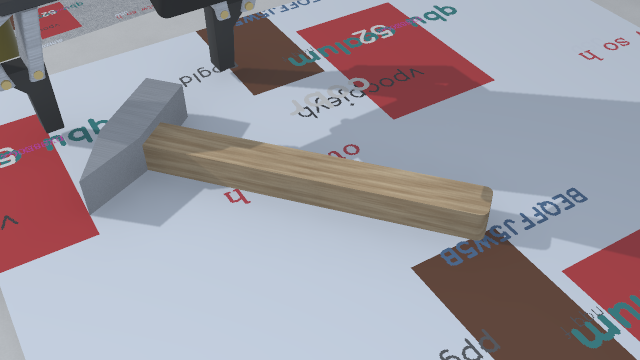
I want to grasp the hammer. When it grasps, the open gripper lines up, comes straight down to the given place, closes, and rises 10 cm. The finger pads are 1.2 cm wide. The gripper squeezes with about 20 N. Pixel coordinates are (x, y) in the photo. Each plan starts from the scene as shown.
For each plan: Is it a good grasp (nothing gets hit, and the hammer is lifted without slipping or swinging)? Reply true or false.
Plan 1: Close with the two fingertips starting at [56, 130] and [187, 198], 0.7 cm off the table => true
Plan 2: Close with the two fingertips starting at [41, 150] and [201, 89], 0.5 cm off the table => false
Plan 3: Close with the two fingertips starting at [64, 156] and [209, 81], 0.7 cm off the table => false
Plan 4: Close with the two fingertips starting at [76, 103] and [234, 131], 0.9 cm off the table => true
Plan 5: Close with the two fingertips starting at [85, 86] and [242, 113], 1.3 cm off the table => true
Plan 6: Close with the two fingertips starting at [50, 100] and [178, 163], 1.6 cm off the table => true
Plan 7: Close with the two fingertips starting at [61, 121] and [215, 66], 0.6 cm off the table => false
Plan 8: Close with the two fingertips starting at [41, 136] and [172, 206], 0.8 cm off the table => true
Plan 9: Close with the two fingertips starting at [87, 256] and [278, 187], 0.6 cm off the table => false
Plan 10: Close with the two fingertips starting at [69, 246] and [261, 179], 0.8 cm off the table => false
